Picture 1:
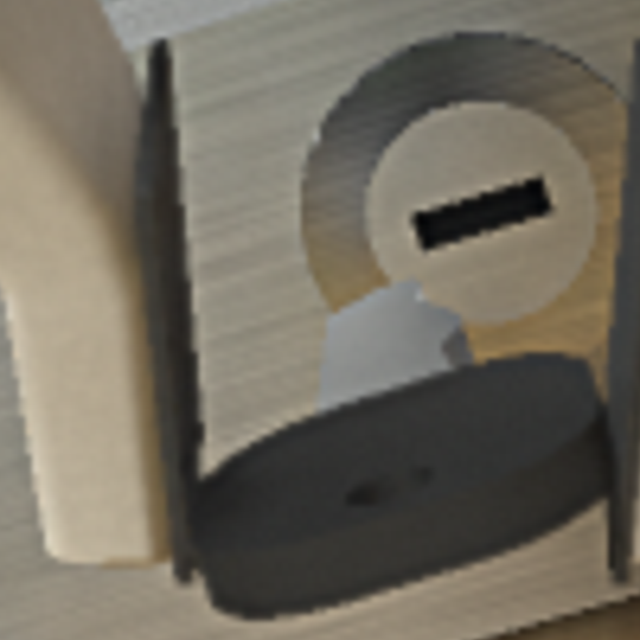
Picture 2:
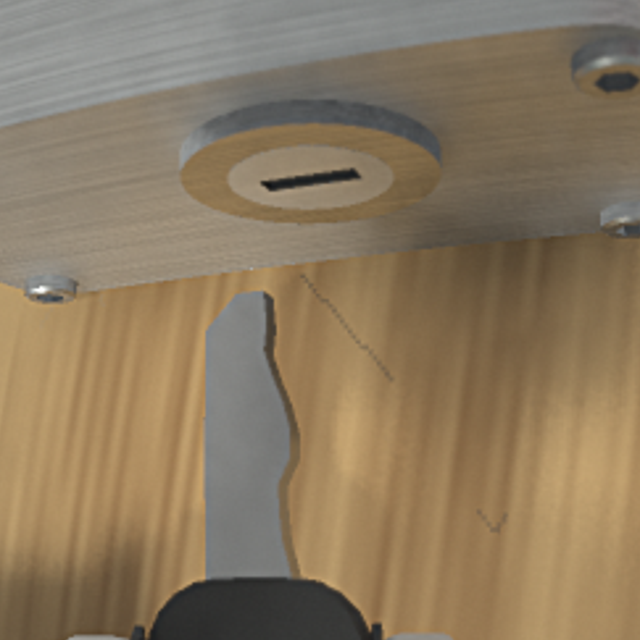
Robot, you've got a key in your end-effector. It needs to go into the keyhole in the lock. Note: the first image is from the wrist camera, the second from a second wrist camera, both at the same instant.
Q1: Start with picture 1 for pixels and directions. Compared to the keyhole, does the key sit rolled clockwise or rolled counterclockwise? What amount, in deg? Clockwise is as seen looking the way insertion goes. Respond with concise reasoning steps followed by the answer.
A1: Across its tip, its midline runs from (381, 307) to (421, 294)
Matched to the keyhole, that would run from (381, 307) to (422, 295)
So it's rolled about 1° counterclockwise
So: Counterclockwise, 1°

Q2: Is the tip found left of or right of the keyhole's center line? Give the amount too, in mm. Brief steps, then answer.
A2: Tip at (401, 301), keyhole at (481, 213)
Gap along the axis ≈ 9.4 mm
Pushed straight in, it lands at (400, 265)
Its miss has a component of 81.0 px left
Scale that way ≈ 16.18 px/mm
Offset = 81.0 / 16.18 = 5.0 mm
So: Left, 5.0 mm

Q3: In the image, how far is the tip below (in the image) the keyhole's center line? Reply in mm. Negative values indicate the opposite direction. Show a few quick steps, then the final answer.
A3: Tip at (401, 301), keyhole at (481, 213)
Gap along the axis ≈ 9.4 mm
Pushed straight in, it lands at (400, 265)
Its miss has a component of 51.4 px down in the image
Scale that way ≈ 15.51 px/mm
Offset = 51.4 / 15.51 = 3.3 mm
So: 3.3

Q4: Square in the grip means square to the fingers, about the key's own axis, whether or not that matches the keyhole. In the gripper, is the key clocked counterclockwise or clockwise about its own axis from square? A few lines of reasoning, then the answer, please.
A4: Across its tip, its midline runs from (381, 307) to (421, 294)
Square in the fingers, that would run from (380, 301) to (423, 301)
So it's rolled about 19° counterclockwise
So: Counterclockwise
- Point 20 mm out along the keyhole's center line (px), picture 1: (496, 290)
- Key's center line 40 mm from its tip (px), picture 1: (401, 520)
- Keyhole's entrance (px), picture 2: (310, 179)
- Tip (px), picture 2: (254, 295)
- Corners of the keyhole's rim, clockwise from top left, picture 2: (258, 181), (354, 167), (362, 178), (269, 191)
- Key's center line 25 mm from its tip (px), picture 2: (256, 586)
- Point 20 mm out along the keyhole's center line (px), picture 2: (313, 408)
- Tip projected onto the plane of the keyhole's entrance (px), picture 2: (255, 195)
